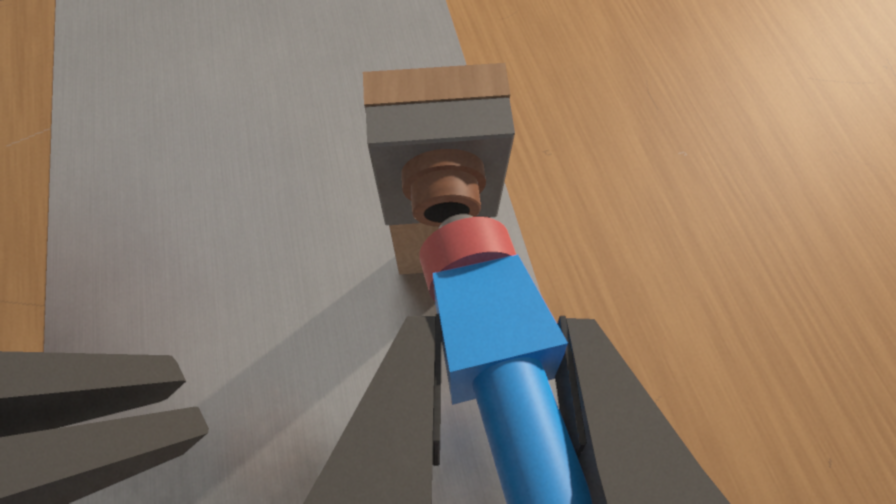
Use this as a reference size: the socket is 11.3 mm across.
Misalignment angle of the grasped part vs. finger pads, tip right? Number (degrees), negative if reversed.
-14.3

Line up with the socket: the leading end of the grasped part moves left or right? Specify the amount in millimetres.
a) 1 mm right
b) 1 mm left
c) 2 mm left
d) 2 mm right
c

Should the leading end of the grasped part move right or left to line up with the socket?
Left

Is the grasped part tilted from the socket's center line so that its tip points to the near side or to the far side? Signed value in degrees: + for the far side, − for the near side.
13.5

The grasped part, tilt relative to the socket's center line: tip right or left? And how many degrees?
9.7° left

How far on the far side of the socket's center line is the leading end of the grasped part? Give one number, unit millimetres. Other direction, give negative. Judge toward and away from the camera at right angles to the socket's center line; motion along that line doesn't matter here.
-3

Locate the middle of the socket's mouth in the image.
(446, 212)

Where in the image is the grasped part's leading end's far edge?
(459, 239)

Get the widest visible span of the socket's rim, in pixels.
47

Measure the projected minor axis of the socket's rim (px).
21

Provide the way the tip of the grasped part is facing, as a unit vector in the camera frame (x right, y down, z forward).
[-0.24, -0.78, 0.58]

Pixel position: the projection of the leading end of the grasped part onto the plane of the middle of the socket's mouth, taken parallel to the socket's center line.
(455, 206)

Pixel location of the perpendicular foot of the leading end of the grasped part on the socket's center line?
(448, 233)

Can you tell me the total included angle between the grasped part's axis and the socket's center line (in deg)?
16.5
